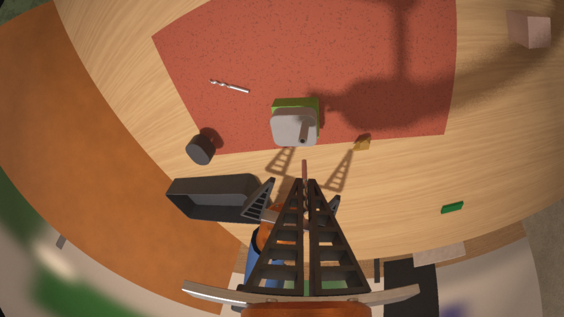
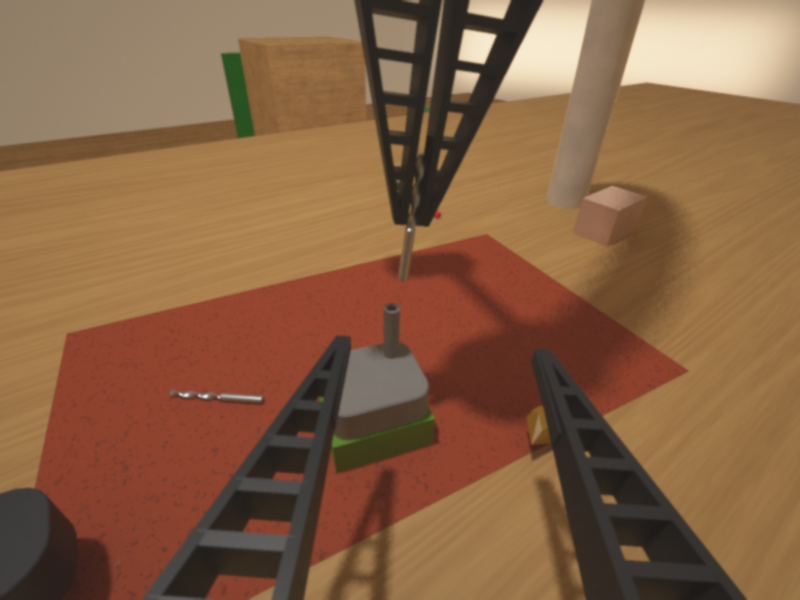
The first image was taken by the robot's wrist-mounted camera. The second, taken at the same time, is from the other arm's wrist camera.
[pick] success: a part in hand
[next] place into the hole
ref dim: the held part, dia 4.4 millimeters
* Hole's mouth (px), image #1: (302, 141)
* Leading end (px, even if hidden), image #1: (304, 160)
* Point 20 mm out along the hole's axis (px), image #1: (299, 156)
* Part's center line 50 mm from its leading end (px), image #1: (305, 209)
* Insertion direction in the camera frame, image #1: [0.17, -0.68, 0.71]
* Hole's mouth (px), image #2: (391, 307)
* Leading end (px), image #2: (402, 279)
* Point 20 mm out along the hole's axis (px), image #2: (392, 272)
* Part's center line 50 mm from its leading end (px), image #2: (420, 162)
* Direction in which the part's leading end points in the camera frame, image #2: [-0.13, 0.86, 0.50]
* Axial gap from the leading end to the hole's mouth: 19.1 mm
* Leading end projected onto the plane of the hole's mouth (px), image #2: (401, 313)
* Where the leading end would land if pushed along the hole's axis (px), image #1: (306, 146)
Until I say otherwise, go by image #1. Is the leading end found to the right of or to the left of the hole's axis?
Right
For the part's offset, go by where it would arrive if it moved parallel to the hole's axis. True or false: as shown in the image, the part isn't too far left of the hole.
True
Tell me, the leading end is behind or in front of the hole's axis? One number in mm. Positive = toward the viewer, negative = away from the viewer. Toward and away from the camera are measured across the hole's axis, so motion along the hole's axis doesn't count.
-5.2
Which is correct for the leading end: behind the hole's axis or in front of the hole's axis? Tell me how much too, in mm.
Behind, 5.2 mm
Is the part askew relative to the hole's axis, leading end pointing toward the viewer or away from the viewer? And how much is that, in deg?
Away, 4.8°
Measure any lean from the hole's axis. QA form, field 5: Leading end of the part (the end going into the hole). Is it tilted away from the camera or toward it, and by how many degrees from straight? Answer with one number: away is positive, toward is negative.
4.8°
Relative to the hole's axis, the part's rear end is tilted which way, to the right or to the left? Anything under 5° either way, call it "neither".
Right
